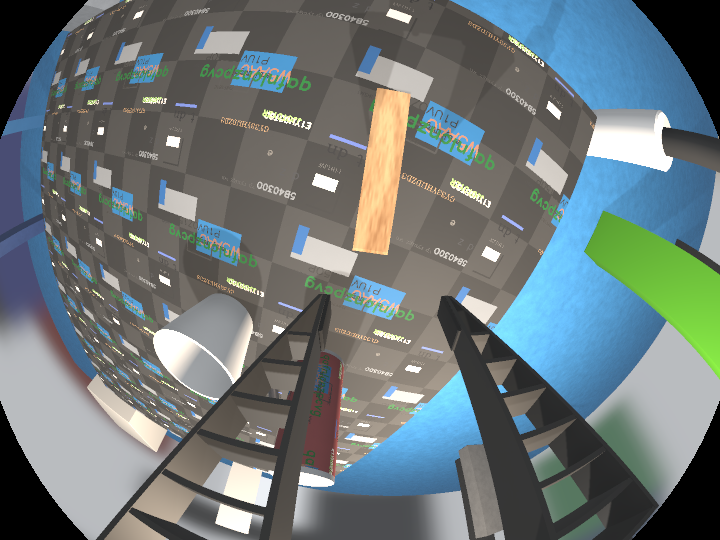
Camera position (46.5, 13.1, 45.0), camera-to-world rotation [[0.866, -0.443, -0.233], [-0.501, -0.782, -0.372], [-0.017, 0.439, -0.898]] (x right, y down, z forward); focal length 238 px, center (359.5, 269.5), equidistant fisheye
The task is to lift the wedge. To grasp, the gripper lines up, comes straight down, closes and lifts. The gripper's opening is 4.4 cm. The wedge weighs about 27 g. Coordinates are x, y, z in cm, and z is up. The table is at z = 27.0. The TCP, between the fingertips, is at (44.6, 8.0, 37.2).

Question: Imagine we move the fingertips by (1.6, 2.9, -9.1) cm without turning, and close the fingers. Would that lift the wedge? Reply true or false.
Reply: true

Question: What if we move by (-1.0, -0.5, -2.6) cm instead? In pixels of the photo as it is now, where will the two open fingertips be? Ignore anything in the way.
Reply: (326, 291) and (411, 292)

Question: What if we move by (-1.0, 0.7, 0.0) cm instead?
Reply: (302, 301) and (411, 303)

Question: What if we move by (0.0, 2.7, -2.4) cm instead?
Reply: (305, 230) and (402, 231)

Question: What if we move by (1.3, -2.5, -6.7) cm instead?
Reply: (379, 267) and (442, 268)

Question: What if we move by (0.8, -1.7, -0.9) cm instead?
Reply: (369, 312) and (460, 312)

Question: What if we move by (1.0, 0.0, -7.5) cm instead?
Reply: (357, 235) and (421, 237)

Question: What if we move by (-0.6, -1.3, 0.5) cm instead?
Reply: (335, 339) and (439, 339)

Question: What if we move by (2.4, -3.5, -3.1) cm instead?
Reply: (409, 299) and (479, 299)
